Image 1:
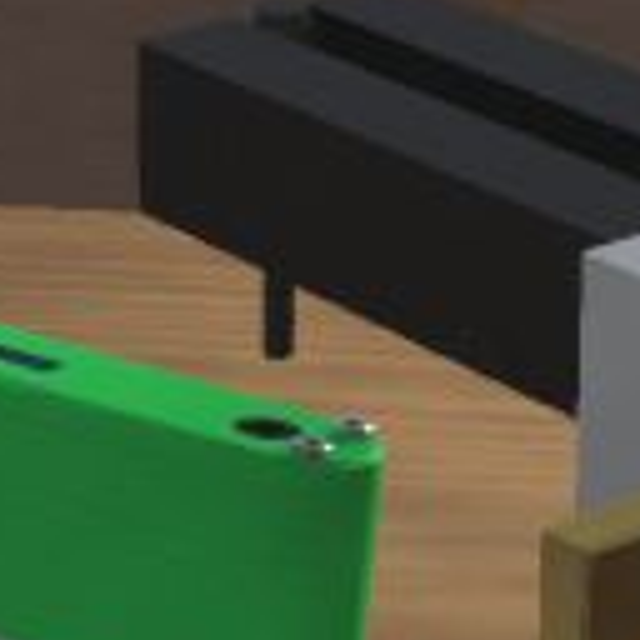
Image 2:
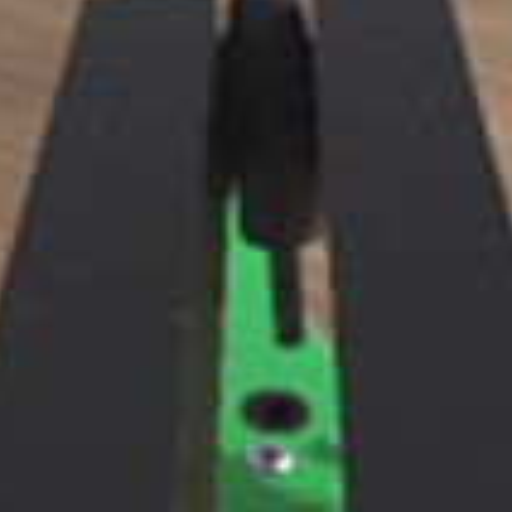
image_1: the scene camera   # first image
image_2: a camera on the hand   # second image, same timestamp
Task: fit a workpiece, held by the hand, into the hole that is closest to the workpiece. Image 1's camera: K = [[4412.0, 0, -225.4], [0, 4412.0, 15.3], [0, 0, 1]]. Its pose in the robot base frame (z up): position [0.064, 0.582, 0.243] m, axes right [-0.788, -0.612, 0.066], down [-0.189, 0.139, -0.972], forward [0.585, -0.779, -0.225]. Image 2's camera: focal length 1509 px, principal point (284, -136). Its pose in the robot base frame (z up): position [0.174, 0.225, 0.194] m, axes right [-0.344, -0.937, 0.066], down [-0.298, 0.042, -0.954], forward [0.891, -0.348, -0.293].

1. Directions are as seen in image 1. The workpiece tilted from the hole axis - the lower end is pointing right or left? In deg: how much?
5° right
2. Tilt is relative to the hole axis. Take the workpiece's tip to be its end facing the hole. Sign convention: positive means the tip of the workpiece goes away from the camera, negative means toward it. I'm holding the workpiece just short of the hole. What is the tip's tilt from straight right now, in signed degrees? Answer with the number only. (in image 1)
6
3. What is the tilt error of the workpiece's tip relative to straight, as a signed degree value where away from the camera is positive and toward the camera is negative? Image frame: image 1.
+6°
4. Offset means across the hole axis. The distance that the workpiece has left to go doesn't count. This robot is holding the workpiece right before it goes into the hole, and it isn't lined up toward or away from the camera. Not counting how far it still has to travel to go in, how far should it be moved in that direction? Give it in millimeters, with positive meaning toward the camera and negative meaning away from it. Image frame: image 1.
+1.2 mm
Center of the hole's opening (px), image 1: (267, 428)
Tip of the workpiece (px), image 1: (278, 356)
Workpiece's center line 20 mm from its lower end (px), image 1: (279, 188)
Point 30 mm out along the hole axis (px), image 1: (292, 168)
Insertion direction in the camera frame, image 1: [-0.07, 0.97, 0.22]
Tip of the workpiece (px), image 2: (290, 343)
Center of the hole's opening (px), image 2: (275, 411)
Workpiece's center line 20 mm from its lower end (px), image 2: (277, 175)
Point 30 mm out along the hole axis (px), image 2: (294, 157)
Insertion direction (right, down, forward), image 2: [-0.07, 0.95, 0.29]
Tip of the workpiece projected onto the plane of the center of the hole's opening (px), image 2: (285, 408)
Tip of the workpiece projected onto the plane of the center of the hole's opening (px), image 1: (271, 425)
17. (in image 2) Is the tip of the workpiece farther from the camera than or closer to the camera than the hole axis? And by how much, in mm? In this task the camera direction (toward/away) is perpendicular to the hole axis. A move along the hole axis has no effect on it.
0.7 mm farther
